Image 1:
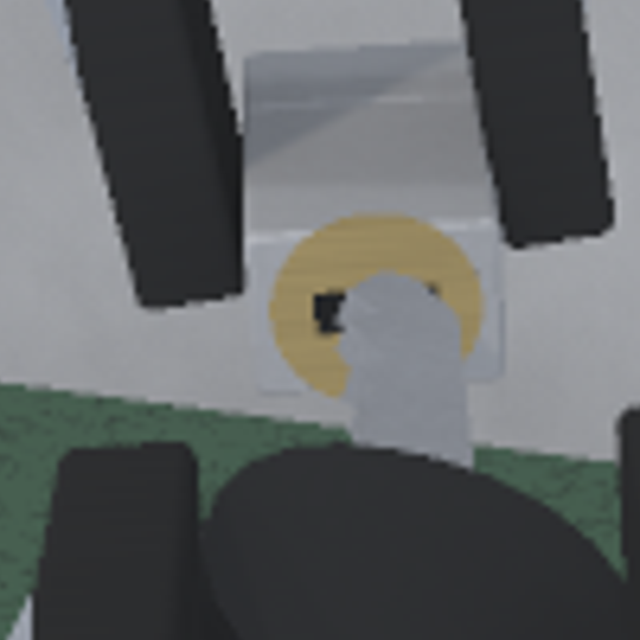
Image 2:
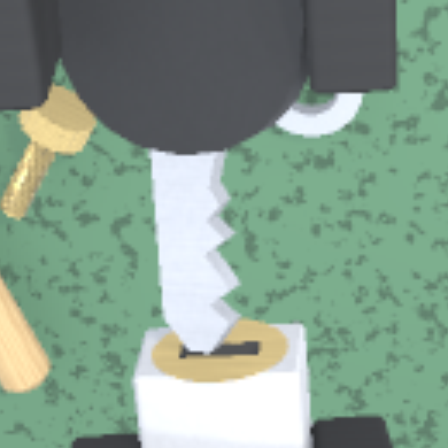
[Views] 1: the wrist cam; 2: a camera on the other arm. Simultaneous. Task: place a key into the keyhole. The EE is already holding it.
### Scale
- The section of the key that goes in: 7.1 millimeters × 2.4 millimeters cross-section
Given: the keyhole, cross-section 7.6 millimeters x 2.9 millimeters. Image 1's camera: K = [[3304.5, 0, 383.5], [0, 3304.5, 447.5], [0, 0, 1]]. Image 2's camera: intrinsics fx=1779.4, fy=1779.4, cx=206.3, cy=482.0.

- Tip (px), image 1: (394, 289)
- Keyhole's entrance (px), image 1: (376, 310)
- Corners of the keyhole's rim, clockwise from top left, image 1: (313, 293), (437, 285), (439, 327), (316, 335)
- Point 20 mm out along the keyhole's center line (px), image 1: (390, 466)
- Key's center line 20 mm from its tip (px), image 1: (409, 490)
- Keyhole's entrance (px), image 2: (219, 349)
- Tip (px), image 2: (205, 348)
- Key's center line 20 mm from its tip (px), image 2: (190, 135)
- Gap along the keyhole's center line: 1.2 mm
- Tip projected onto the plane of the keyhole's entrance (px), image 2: (206, 359)
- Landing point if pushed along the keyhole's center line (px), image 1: (393, 281)
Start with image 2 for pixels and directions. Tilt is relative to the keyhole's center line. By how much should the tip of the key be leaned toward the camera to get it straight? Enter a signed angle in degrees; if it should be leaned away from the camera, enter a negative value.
-8°
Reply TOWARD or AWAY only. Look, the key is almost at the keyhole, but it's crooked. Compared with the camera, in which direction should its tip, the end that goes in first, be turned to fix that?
AWAY
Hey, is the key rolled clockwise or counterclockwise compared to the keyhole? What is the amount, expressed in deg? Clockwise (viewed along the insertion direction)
20° clockwise
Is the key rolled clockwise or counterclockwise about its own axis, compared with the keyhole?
Clockwise
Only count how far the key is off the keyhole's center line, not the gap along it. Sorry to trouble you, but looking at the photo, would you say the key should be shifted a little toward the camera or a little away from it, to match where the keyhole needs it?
away
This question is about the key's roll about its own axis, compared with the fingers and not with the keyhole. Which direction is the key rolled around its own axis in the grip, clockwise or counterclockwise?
Clockwise
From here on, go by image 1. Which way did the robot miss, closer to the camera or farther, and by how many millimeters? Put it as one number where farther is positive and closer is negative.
-1.9 mm
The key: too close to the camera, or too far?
Too close
